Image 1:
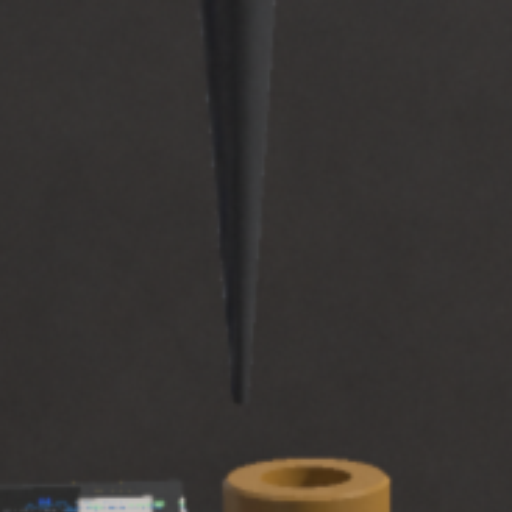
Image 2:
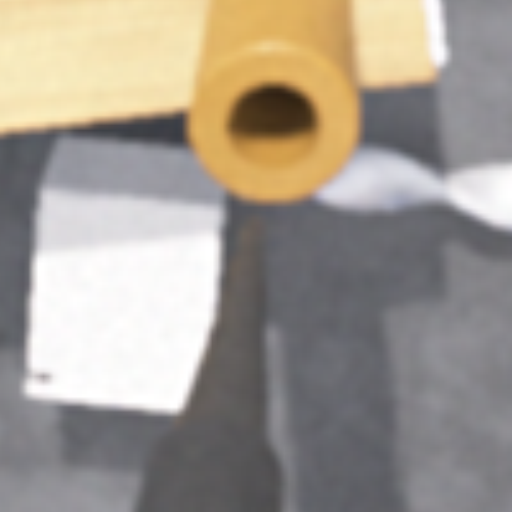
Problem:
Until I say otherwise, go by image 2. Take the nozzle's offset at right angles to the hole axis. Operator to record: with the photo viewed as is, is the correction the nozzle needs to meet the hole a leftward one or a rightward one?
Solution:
Rightward
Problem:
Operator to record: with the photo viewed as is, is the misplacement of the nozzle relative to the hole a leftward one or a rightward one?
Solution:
Leftward
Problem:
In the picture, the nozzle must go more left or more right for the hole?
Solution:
More right
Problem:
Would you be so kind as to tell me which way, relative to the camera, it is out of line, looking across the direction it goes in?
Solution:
Away from the camera
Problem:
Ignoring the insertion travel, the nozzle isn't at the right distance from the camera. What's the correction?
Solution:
Bring it closer to the camera.
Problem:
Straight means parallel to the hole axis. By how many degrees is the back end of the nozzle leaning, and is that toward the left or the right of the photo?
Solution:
2°, toward the left.
